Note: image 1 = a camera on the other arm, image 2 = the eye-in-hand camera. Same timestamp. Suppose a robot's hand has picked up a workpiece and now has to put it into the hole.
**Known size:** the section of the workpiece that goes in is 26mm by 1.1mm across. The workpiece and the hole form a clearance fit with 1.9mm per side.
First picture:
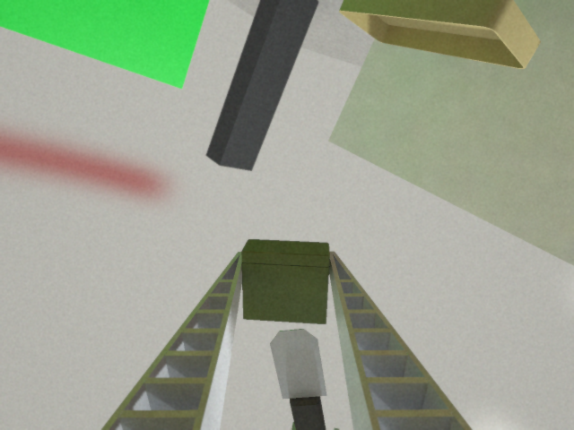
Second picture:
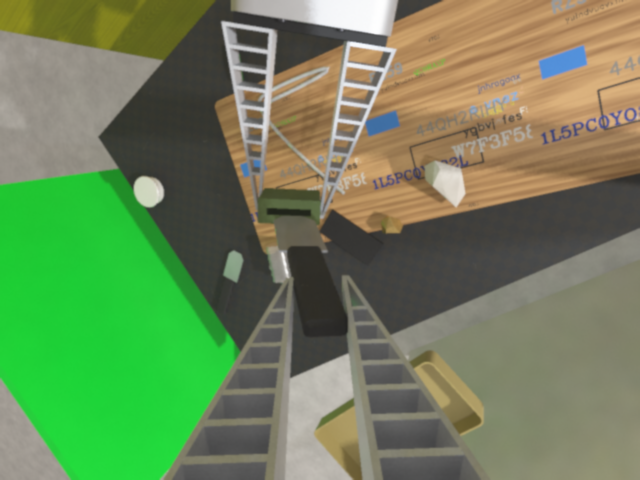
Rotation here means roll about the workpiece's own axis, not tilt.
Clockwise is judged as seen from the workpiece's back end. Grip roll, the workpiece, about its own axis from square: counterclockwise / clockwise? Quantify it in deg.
Clockwise, 6.5 degrees
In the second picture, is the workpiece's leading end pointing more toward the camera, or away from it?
Away
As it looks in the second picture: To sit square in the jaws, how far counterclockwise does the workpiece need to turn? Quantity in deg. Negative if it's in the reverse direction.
+6.5
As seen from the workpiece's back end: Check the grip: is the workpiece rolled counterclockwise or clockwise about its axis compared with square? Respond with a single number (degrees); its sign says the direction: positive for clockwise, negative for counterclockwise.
+6.5
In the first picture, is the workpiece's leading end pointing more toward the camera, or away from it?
Toward
